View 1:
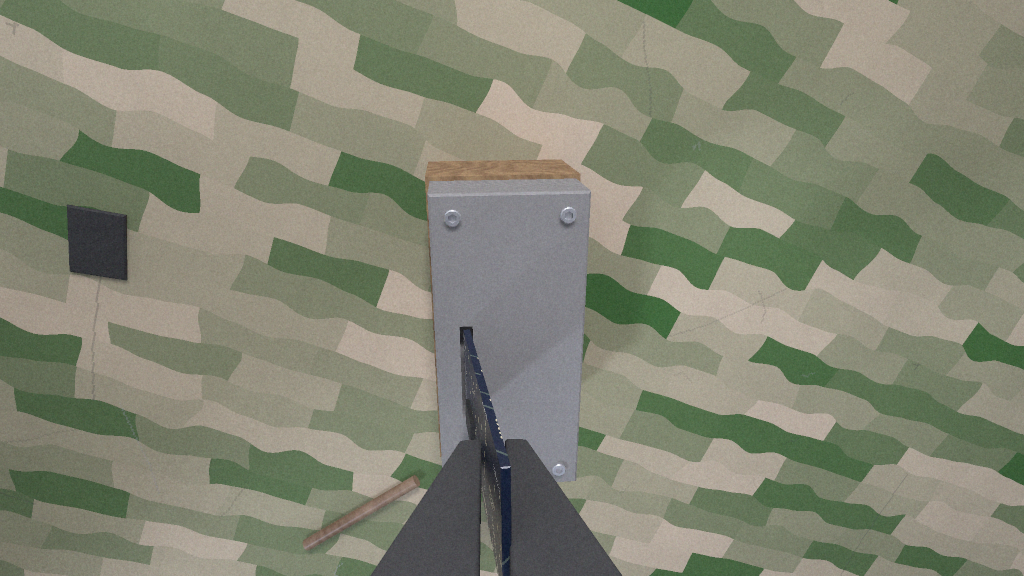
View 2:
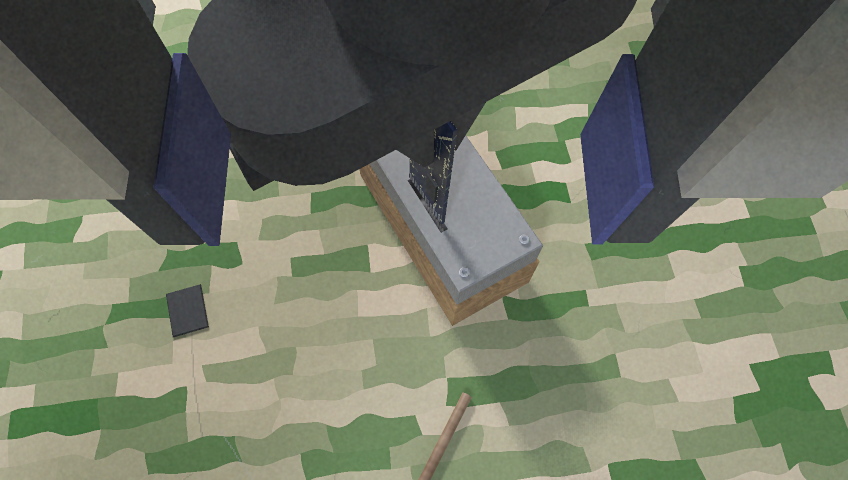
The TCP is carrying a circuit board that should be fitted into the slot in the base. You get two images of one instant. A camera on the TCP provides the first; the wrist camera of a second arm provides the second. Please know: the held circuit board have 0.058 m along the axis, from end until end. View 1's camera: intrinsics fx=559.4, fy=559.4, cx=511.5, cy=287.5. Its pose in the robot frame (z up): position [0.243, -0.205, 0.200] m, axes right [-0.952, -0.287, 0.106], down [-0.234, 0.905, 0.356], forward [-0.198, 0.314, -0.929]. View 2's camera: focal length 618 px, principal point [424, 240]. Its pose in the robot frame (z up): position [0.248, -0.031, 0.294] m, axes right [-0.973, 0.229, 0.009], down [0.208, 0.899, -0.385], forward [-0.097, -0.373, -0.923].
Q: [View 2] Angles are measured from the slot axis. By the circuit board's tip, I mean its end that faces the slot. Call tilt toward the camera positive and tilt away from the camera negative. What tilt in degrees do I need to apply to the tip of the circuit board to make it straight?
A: -5°

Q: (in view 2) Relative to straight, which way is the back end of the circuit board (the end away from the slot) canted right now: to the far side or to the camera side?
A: Far side

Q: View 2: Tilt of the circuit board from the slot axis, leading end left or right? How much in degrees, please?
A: 2° left

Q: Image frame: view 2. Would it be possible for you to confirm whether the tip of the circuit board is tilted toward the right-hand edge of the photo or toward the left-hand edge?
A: It is tilted toward the left-hand edge.

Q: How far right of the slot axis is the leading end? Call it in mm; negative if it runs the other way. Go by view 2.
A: -0.4

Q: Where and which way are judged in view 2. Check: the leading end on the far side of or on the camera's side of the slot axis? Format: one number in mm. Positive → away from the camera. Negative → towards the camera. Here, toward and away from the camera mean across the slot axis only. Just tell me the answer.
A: +0.7

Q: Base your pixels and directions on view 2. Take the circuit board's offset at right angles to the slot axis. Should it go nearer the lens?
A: Yes

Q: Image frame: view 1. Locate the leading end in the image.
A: [468, 375]

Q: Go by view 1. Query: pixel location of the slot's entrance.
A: [467, 373]

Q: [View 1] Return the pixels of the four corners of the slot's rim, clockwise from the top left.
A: [459, 326], [472, 326], [475, 416], [462, 417]

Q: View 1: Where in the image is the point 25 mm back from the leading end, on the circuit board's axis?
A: [480, 426]

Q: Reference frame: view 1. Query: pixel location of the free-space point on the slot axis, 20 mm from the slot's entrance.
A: [470, 417]

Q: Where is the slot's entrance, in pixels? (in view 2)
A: [427, 204]

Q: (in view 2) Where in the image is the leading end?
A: [426, 199]

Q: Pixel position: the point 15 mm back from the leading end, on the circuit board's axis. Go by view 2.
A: [428, 178]

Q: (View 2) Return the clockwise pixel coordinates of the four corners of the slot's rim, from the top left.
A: [407, 180], [414, 176], [448, 229], [440, 232]

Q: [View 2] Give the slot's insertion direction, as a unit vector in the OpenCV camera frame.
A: [-0.01, 0.38, 0.92]

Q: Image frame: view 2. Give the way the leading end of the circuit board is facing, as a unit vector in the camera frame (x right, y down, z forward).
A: [-0.04, 0.47, 0.88]

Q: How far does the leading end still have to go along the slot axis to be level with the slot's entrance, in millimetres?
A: 2.5 mm

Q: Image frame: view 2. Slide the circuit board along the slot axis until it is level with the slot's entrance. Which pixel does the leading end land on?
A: [426, 202]

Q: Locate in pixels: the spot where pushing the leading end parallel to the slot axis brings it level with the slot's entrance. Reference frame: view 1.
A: [467, 370]
